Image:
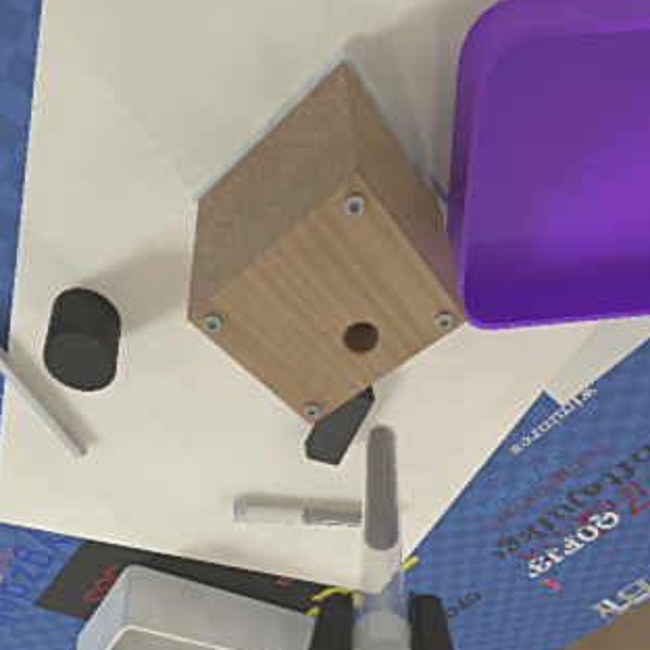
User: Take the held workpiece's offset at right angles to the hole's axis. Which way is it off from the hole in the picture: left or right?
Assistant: Right

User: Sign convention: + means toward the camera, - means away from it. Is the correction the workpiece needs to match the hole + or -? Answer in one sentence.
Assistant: The correction is -.

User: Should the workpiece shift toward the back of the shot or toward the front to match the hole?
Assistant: Toward the back

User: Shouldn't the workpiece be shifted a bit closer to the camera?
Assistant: No

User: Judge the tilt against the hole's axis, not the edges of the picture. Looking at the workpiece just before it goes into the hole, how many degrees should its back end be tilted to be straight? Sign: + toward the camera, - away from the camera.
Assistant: -16.6°

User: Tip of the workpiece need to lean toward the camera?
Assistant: Yes

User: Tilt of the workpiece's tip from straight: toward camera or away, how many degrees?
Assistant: Away, 16.6°

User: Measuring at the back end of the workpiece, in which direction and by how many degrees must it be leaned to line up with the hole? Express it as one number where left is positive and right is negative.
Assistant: -3.4°

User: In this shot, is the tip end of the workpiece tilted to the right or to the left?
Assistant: It's tilted to the right.
